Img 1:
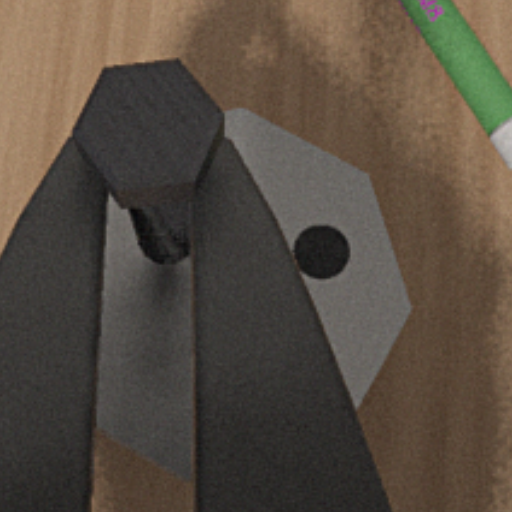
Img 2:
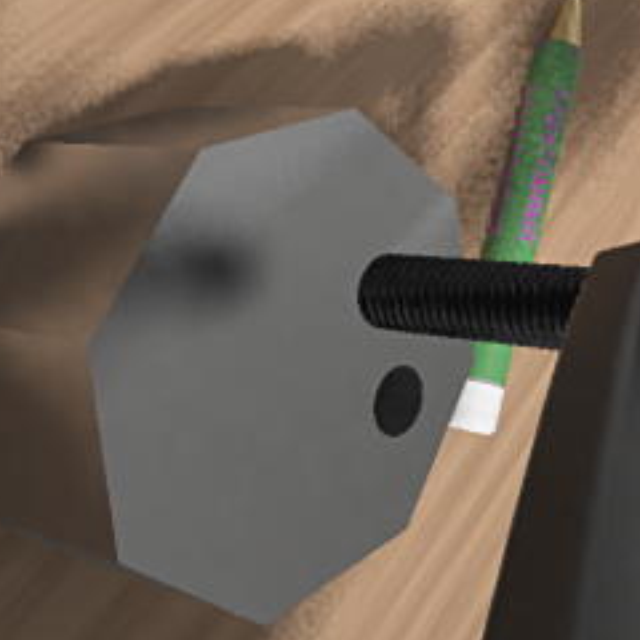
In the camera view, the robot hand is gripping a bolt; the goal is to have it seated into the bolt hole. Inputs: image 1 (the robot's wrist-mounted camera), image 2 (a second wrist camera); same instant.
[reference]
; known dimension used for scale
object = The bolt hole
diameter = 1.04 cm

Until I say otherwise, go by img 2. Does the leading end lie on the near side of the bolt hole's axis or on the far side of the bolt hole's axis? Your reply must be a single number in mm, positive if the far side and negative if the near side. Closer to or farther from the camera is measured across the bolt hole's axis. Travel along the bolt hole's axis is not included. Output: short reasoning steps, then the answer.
Img 2: leading end at [383, 291], bolt hole at [398, 400]
Img 1: leading end at [167, 237], bolt hole at [321, 251]
Let g be the gap along the axis, d the offset away from img 2's camera, and s the offset downward in img 2
s ≈ -14.2 mm
In img 2 it looks -5.2 mm out along the axis: 0.73 g + 0.68 d + 0.03 s = -5.2
In img 1 it looks -10.7 mm out along the axis: 0.26 g + 0.87 d - 0.42 s = -10.7
Solving: g = 15.7 mm, d = -23.8 mm
=> -23.8
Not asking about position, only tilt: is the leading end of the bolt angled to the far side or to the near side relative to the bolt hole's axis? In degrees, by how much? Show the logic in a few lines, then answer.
If it were straight, the bolt would be seen about 46° from end-on
It's seen about 44° from end-on
Its tail end leans 46 - 44 = 2° to the near side, so its leading end points to the far side
=> Far side, 2°
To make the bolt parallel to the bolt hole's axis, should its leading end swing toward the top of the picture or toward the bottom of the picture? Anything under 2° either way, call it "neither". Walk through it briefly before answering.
Leading end at [383, 291]
30 mm back along its center line: [562, 307]
If it were straight, that would be at [566, 314]
The difference has a component of 5.5 px toward the top of the picture
At about 8.76 px/mm, that's 5.5 / 8.76 = 0.6 mm
Its tail end leans asin(0.6 / 30) = 1° that way, so its leading end points toward the bottom of the picture
=> neither
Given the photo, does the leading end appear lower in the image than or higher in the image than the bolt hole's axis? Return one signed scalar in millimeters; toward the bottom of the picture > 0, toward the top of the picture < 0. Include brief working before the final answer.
Leading end at [383, 291], bolt hole at [398, 400]
Gap along the axis ≈ 15.3 mm
Pushed straight in, it lands at [303, 280]
Its miss has a component of 103.1 px toward the top of the picture
Scale that way ≈ 7.28 px/mm
Offset = 103.1 / 7.28 = 14.2 mm
=> -14.2
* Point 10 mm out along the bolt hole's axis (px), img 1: [329, 238]
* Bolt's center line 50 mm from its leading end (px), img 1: [150, 141]
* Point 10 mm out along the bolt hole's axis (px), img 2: [448, 410]
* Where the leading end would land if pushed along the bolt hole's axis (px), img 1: [167, 257]
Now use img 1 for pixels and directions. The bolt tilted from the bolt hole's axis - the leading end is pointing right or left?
Right
